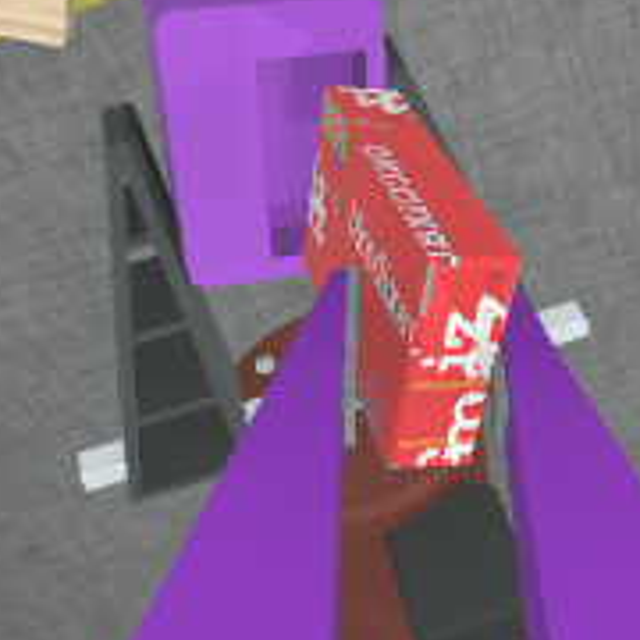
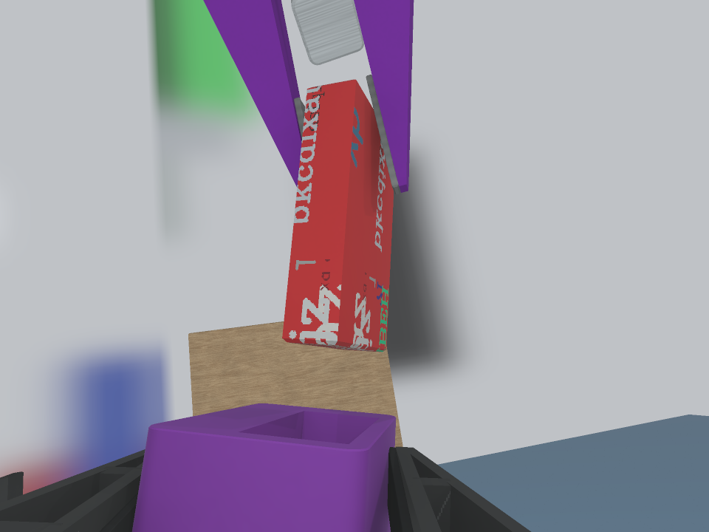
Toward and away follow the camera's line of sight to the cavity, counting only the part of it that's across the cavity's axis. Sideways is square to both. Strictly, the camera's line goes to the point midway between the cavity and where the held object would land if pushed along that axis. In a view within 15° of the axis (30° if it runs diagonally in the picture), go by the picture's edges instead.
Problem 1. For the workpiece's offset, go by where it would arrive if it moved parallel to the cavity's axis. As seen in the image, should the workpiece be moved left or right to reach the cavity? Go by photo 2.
Left
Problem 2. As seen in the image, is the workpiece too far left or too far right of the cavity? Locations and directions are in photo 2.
Too far right
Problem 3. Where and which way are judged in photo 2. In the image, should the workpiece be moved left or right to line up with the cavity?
Left
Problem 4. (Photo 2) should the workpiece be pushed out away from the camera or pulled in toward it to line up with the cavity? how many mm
pulled in toward the camera, 3.3 mm
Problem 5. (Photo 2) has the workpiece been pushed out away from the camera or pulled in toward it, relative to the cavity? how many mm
pushed out away from the camera, 3.3 mm
